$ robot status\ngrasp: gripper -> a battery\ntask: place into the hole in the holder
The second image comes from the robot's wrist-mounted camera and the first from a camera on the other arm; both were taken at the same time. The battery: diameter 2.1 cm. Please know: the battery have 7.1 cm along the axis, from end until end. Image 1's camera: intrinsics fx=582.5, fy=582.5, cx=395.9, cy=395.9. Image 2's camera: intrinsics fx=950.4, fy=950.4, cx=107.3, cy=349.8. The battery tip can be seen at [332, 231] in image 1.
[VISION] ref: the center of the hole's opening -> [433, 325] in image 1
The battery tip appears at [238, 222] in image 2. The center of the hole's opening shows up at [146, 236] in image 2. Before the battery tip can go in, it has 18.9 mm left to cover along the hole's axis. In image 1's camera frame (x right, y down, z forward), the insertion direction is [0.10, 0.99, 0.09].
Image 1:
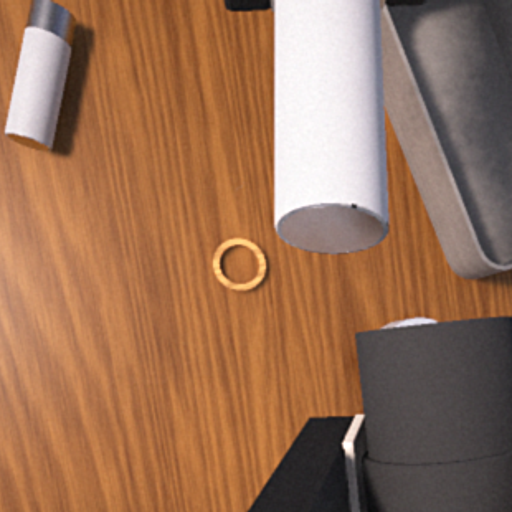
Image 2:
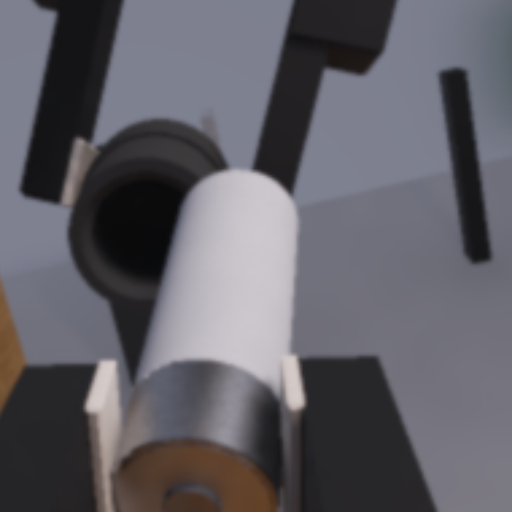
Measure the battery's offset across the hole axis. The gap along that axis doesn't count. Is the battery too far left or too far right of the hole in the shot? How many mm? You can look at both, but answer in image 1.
Left, 17.6 mm
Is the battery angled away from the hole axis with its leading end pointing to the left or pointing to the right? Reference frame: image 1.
Left
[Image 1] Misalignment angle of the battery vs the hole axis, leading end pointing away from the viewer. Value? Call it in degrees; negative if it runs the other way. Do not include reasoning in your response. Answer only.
-15
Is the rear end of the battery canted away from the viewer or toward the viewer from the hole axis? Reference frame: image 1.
Away
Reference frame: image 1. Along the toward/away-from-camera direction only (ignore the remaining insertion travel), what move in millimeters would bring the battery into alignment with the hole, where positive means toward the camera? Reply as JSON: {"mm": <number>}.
{"mm": -9.1}
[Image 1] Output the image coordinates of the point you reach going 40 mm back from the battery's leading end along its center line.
[328, 43]
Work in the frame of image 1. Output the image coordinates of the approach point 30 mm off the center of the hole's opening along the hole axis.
[418, 174]
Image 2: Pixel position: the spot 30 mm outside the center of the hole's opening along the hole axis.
[132, 282]
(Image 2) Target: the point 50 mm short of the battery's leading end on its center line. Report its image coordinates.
[209, 399]
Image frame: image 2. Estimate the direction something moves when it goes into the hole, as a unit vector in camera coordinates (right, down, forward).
[0.12, -0.37, 0.92]
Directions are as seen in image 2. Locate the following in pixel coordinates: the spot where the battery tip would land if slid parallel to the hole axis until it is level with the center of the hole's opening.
[237, 199]
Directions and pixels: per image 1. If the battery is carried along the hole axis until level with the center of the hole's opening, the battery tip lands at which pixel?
[344, 333]
